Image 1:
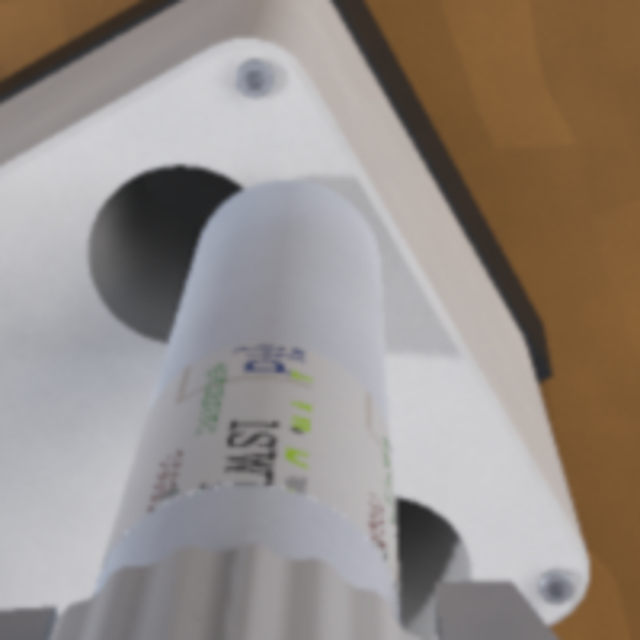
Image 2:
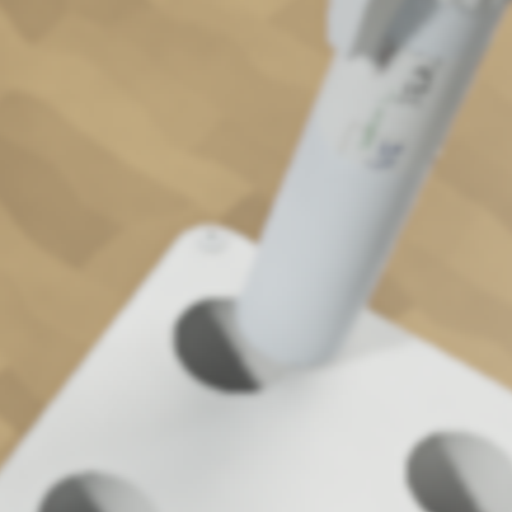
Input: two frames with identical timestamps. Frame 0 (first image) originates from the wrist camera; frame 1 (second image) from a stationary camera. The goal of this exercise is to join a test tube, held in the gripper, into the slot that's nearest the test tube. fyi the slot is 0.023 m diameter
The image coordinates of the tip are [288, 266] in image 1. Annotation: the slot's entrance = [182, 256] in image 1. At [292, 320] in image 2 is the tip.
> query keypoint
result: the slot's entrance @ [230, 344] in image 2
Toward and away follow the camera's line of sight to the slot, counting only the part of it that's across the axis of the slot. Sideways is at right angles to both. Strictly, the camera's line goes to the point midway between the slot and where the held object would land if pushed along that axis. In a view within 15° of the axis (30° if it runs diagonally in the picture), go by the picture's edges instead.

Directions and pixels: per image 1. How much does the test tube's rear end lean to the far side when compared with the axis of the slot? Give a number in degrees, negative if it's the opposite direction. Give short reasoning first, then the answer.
Tip at [288, 266]
50 mm back along its center line: [268, 436]
If it were straight, that would be at [268, 436]
The difference has a component of 0.3 px to the near side
At about 10.22 px/mm, that's 0.3 / 10.22 = 0.0 mm
Its rear end leans asin(0.0 / 50) = 0° that way
Answer: 0
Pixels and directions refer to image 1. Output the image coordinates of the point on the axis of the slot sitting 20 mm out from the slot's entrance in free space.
[164, 311]
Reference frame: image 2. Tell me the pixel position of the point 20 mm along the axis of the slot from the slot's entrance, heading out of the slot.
[258, 278]
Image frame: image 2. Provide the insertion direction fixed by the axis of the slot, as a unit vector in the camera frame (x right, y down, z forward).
[-0.12, 0.47, 0.87]
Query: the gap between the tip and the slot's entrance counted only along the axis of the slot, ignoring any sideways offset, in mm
1.9
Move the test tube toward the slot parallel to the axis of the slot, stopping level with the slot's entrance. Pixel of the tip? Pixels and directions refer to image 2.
[290, 326]
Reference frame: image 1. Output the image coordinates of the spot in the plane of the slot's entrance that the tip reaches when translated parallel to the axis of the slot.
[289, 261]
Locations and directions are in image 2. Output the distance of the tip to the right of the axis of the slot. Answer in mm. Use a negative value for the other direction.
8.8
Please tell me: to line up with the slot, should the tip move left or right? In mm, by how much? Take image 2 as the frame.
8.8 mm left
